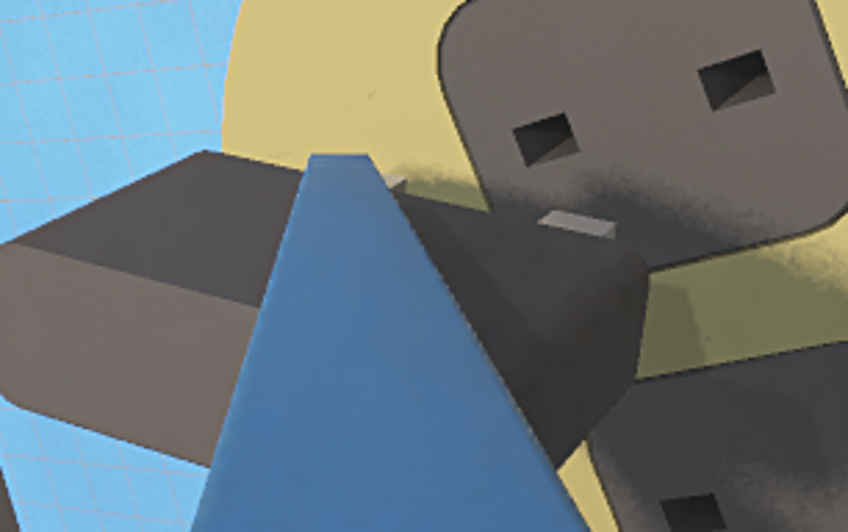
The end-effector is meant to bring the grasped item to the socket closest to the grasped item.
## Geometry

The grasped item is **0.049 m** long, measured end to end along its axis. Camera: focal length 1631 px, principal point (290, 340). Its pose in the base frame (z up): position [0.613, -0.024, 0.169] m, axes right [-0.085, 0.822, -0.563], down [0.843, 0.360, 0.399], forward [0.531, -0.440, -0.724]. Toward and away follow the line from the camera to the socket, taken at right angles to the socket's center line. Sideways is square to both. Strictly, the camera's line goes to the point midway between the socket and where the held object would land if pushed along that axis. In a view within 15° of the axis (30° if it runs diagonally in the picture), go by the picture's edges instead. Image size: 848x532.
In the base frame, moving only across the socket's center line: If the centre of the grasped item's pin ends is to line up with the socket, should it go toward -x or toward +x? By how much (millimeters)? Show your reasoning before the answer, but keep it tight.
Move toward the bottom of the picture ≈ 1.2 mm, along [0.63, 0.78, 0.00]
Move further from the camera ≈ -12.5 mm, along [0.78, -0.63, 0.00]
x: 1.2 × 0.63 + -12.5 × 0.78 = -9.0 mm
Final answer: -x, 9.0 mm
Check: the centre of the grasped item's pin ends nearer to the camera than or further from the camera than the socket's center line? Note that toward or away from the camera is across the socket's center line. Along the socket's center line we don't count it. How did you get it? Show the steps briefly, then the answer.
Tip at (478, 211), socket at (636, 112)
Gap along the axis ≈ 14.3 mm
Pushed straight in, it lands at (543, 164)
Its miss has a component of 105.9 px further from the camera
Scale that way ≈ 8.5 px/mm
Offset = 105.9 / 8.5 = 12.5 mm
Final answer: further
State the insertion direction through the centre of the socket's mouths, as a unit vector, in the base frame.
[0.00, 0.00, -1.00]
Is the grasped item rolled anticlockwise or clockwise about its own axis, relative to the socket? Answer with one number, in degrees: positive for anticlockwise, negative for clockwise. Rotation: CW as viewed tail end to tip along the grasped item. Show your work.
Across its tip, its midline runs from (477, 230) to (480, 192)
Matched to the socket, that would run from (486, 229) to (471, 192)
So it's rolled about 28° clockwise
Final answer: -28
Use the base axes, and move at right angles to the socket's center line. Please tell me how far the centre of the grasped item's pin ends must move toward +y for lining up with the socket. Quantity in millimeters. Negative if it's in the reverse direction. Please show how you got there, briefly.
Move toward the bottom of the picture ≈ 1.2 mm, along [0.63, 0.78, 0.00]
Move further from the camera ≈ -12.5 mm, along [0.78, -0.63, 0.00]
y: 1.2 × 0.78 + -12.5 × -0.63 = 8.8 mm
Final answer: 8.8
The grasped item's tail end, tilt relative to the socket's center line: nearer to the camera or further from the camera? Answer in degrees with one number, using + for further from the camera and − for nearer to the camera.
-7
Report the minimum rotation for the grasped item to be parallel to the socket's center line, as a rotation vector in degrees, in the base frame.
[5, 6, 0]
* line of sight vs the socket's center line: 29°
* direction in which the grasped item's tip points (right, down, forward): [0.48, -0.34, 0.80]
